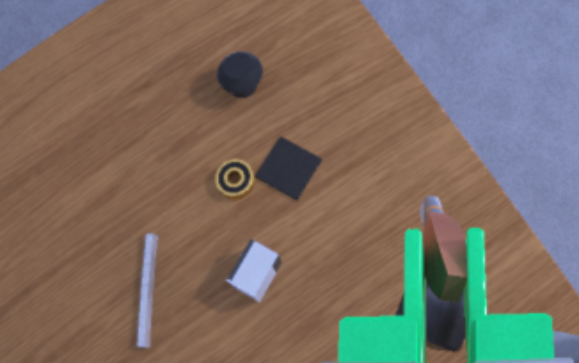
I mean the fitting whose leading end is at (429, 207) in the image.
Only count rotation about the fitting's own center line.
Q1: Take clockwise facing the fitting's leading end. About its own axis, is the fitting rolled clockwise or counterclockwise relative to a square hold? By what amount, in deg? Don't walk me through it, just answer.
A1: Counterclockwise, 16°

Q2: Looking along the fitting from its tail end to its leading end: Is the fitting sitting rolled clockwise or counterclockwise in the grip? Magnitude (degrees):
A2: Clockwise, 16°

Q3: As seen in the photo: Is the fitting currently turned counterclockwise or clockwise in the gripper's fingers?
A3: Clockwise

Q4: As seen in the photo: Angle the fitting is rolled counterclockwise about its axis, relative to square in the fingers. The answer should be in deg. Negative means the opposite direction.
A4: -16
